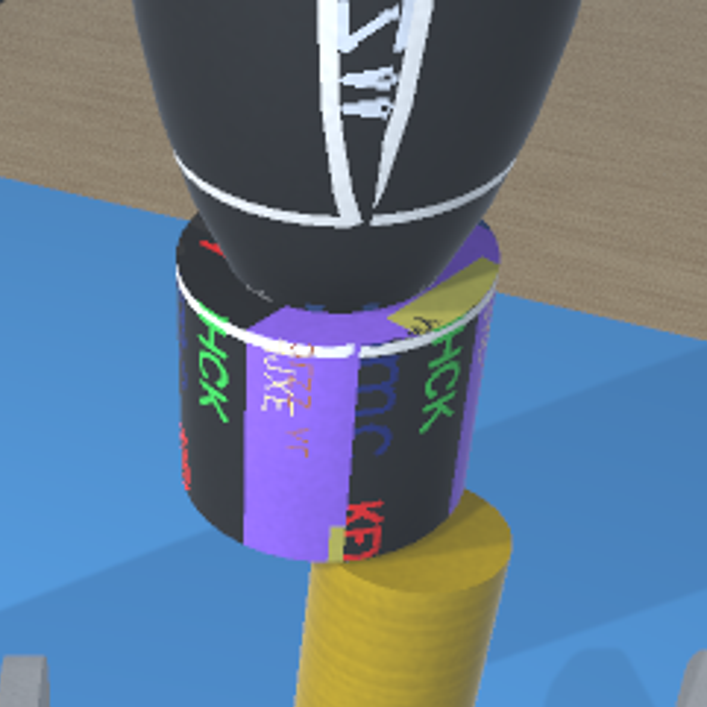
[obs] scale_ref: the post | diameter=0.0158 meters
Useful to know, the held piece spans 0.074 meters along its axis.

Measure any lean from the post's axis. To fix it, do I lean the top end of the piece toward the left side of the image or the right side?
Right side

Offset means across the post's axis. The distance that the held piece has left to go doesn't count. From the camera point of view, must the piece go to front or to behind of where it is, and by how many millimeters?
To front, 5.5 mm

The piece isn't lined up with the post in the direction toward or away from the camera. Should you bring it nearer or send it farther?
Nearer

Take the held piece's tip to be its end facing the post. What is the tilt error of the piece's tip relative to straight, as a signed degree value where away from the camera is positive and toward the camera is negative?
+5°

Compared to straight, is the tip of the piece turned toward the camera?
No

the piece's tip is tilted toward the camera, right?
no

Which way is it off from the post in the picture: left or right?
Left

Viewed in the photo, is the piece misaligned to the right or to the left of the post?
Left
